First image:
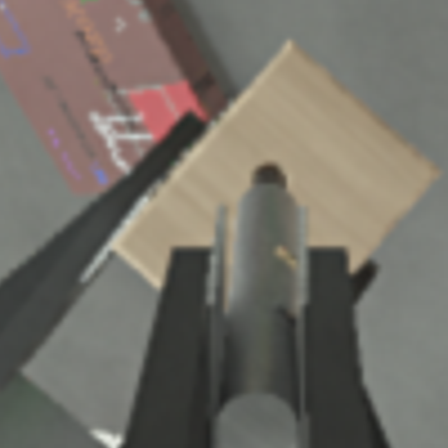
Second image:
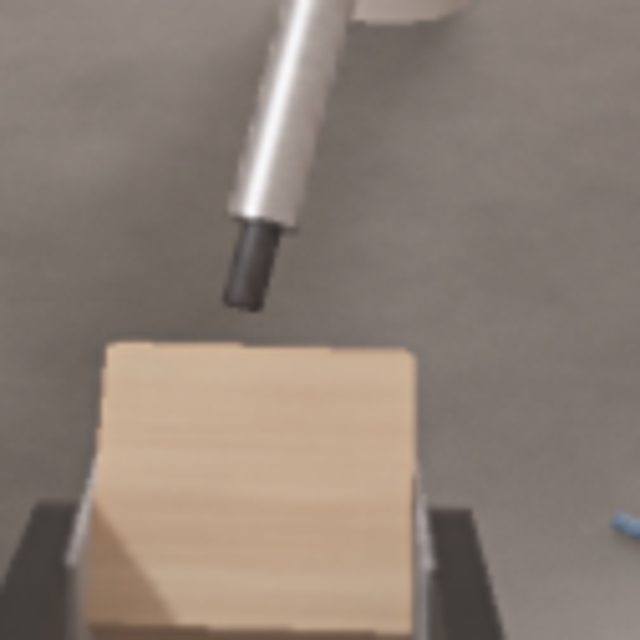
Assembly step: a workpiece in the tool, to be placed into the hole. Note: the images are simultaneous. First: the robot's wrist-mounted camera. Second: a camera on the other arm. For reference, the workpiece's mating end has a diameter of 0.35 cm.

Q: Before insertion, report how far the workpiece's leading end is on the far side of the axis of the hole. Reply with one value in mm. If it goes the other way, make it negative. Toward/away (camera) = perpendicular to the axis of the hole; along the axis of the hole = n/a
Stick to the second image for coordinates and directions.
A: +0.1

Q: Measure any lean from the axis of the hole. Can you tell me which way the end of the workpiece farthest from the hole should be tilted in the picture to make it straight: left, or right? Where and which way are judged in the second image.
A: Left

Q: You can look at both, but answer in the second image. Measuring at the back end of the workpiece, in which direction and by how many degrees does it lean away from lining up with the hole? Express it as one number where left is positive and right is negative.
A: -11°

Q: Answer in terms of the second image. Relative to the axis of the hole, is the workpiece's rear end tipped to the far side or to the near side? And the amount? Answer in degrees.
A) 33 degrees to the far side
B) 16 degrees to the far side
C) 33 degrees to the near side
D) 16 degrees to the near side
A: D

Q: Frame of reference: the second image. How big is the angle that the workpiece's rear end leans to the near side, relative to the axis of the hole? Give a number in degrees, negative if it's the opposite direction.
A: +16
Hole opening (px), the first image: [269, 180]
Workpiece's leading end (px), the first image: [269, 184]
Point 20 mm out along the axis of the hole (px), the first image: [267, 189]
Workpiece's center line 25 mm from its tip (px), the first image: [264, 285]
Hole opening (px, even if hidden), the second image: [235, 418]
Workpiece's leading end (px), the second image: [241, 307]
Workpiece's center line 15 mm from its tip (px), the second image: [284, 140]
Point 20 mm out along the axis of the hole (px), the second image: [247, 201]
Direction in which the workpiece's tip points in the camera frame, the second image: [-0.24, 0.96, -0.14]
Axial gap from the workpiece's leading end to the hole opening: 10.0 mm
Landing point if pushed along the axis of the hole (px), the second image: [235, 418]
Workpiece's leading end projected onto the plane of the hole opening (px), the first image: [269, 180]
